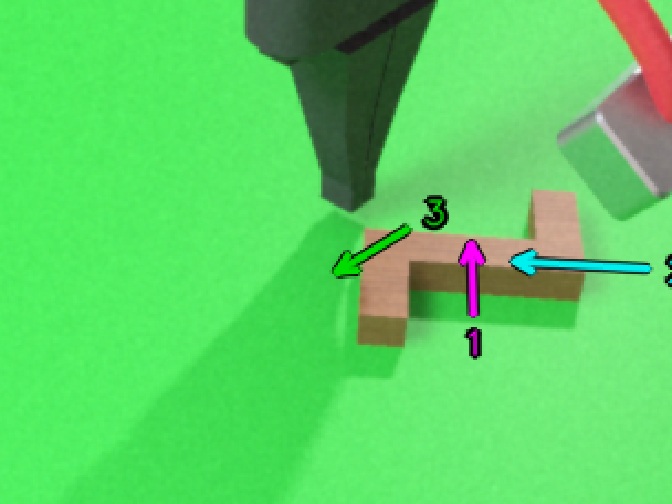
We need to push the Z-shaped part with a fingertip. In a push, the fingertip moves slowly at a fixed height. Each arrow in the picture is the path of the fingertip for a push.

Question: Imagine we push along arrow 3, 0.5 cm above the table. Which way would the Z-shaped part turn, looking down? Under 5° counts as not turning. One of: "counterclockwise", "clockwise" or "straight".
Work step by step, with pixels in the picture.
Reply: The push goes from (407, 229) to (337, 271).
In the picture, it goes mostly left.
The center of mass is at (471, 264). Projected to the push's height, it's at (470, 269).
The push's line passes above the center of mass.
Pushing left, above the center of mass, turns it counterclockwise.
Answer: counterclockwise
